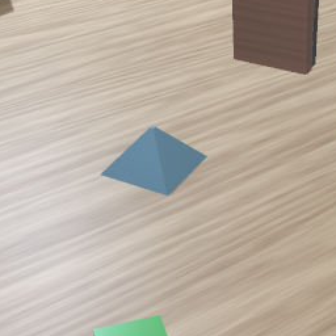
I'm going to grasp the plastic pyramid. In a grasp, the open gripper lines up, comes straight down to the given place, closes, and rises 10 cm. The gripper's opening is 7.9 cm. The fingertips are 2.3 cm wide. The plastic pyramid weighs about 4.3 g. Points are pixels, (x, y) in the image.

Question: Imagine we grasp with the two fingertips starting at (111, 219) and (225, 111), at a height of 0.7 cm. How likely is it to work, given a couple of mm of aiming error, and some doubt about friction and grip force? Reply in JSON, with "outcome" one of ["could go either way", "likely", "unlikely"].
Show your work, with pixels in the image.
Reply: Way in: clear.
The fingers overlap it by 0.9 cm from their tips.
They meet a corner or a slope.
That's too steep for friction to hold.
Answer: {"outcome": "unlikely"}
